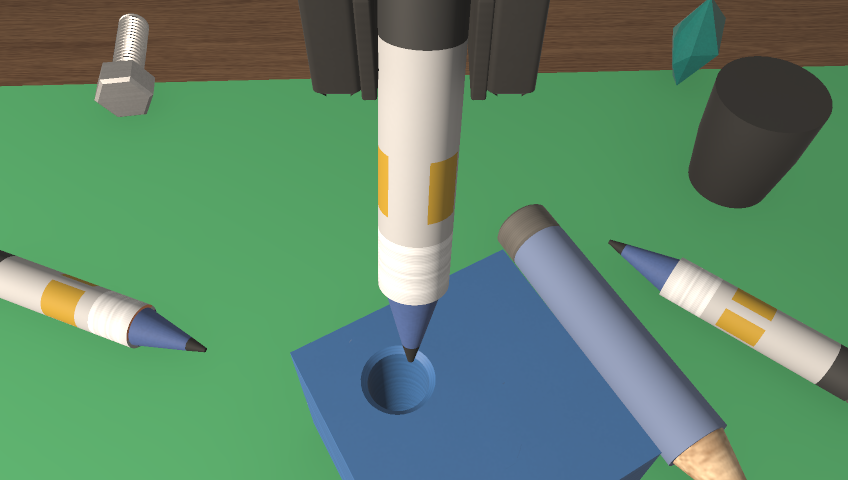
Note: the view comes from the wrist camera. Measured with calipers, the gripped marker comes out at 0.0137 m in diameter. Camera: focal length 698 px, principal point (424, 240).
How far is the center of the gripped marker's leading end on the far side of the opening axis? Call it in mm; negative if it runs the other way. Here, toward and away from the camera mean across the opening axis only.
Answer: -1.4

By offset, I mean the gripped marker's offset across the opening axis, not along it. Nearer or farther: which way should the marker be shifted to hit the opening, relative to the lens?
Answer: Farther

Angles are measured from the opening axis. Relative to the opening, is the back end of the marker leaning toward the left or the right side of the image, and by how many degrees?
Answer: Toward the right side, 3 degrees

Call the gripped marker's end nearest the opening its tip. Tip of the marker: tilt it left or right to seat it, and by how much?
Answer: Right by 3°

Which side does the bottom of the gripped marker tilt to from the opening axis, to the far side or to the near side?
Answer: Near side

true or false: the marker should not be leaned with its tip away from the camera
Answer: false

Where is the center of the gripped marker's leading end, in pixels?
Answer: (410, 360)

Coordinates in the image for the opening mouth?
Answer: (398, 379)

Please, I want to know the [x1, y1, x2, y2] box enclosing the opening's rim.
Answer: [367, 351, 428, 408]

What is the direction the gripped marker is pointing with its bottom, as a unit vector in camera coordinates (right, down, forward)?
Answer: [-0.04, 0.80, 0.60]

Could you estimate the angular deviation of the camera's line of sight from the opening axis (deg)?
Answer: 25°

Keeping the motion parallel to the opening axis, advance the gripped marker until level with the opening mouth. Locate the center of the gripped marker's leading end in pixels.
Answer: (411, 384)

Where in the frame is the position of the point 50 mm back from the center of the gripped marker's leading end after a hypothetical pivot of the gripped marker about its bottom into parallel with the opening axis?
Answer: (405, 213)
